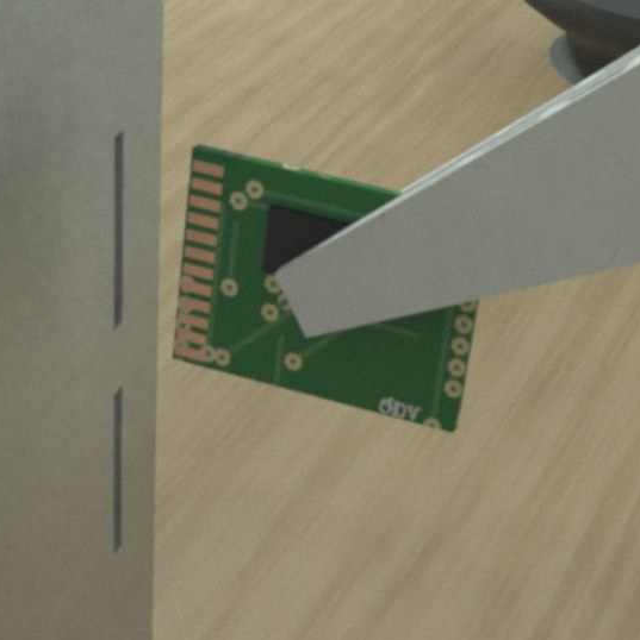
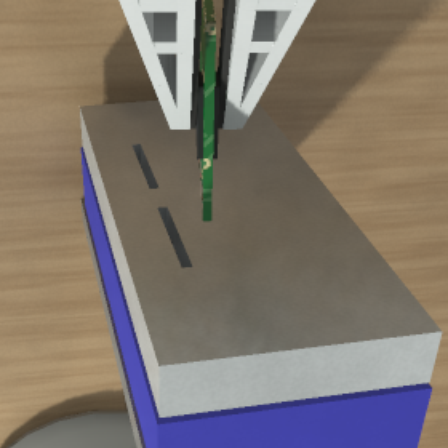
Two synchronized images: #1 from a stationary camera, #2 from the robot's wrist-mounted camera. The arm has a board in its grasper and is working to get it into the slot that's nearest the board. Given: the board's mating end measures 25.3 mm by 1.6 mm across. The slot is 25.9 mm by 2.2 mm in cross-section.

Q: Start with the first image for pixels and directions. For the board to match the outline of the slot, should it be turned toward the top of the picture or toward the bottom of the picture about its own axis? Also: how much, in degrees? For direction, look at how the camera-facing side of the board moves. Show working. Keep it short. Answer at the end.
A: Across its leading end, its midline runs from (174,356) to (194,144)
Matched to the slot, that would run from (183,347) to (184,152)
So it's rolled about 11° toward the top of the picture
Final answer: 11° down
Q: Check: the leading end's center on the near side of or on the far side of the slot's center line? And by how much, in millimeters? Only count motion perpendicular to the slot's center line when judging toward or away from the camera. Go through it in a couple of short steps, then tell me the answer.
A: The first image: leading end at (184,253), slot at (118,233)
The second image: leading end at (204,189), slot at (174,235)
Let g be the gap along the axis, d the offset away from the first image's camera, and s the offset downward in the first image
s ≈ 0.2 mm
In the first image it looks 7.5 mm out along the axis: 0.92 g + 0.39 d = 7.5
In the second image it looks 6.0 mm across the axis (right is positive): -0.93 d + 0.37 s = 6.0
Solving: g = 10.9 mm, d = -6.4 mm
Final answer: 6.4 mm to the near side
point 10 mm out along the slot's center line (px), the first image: (196,254)
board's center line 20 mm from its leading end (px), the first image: (351,295)
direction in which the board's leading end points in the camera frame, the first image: [-0.95, -0.25, 0.20]
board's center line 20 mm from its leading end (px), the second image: (206,85)
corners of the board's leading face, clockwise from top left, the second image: (199,161), (206,161), (211,221), (202,221)
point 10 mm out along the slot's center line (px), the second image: (173,189)
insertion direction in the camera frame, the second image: [0.01, 0.78, 0.62]
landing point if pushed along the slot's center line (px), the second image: (203,240)
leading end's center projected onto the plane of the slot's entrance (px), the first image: (96,229)
